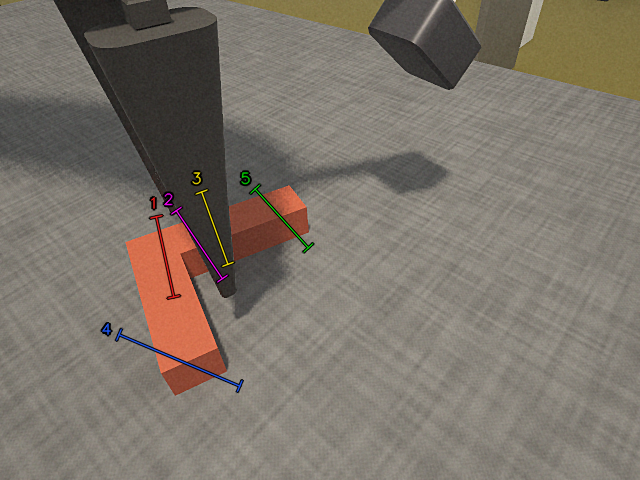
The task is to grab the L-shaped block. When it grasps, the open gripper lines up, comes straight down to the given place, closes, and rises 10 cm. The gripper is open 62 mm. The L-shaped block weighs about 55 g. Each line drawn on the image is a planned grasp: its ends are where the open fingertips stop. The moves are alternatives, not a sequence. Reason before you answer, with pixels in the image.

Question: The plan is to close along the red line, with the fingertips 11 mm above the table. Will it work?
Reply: Open fingertips: (156, 216) and (173, 296)
Way in: a finger hits the L-shaped block at (176, 284).
Answer: No.

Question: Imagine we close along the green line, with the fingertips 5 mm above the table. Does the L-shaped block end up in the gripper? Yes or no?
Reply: Open fingertips: (255, 189) and (308, 247)
Way in: clear.
The fingers overlap it by 13 mm from their tips.
Width at the pads: 21 mm
Once gripped, the pads press on it head-on.
Weight: about 55 g
Center of mass: (206, 265), 51 mm horizontally from the middle of where it's gripped
The pads can hold that.
Answer: Yes

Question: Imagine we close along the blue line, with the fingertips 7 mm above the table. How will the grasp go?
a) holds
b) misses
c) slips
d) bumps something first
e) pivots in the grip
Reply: Open fingertips: (118, 334) and (239, 386)
Way in: clear.
The fingers overlap it by 11 mm from their tips.
They meet a corner or a slope.
That's too steep for friction to hold.
Answer: c
